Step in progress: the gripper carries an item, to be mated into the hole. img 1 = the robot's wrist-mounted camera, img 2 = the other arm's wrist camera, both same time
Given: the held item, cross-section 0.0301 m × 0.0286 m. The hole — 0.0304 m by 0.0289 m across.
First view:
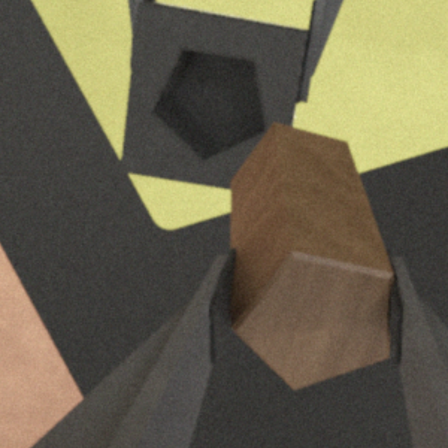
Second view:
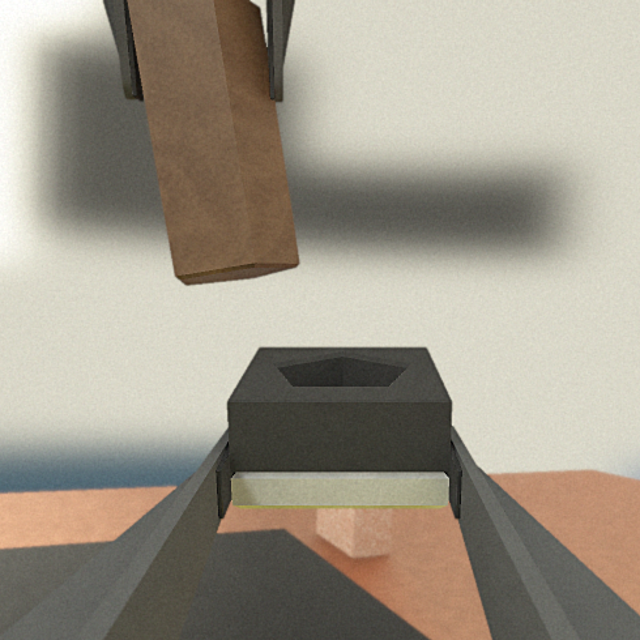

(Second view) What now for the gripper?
Tilt the item's back end 7° right and 12° closer to the camera, pivoting on its tip. Roll it 8° counterclockwise, as seen from its back end. Move the item 24.1 mm right and 13.7 mm closer to the camera. Then guide it straight in.

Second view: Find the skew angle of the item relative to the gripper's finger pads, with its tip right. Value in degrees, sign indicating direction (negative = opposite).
7
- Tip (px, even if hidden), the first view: [295, 176]
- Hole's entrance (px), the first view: [211, 103]
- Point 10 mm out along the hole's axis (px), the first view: [205, 109]
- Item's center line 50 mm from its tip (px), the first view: [315, 289]
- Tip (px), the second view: [234, 276]
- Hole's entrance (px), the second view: [341, 369]
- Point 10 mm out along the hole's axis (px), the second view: [341, 326]
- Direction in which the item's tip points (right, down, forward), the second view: [0.15, 0.99, 0.09]
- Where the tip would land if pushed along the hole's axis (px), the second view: [238, 357]
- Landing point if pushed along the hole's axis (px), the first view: [298, 160]

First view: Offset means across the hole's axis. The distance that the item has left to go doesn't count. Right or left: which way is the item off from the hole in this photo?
It's off to the right.

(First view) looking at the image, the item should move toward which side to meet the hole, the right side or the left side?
the left side
